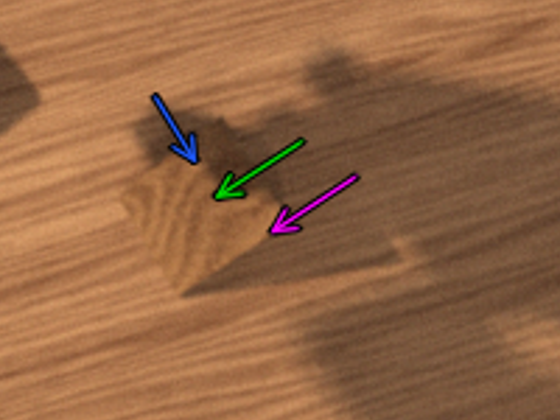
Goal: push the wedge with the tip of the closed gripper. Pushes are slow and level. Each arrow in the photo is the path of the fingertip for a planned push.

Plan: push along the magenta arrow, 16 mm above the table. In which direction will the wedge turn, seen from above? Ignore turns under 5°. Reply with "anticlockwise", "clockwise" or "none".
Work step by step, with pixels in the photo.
The push goes from [355, 177] to [273, 231].
In the photo, it goes mostly left.
The center of mass is at [216, 198].
The push's line passes below the center of mass.
Pushing left, below the center of mass, turns it clockwise.
Answer: clockwise
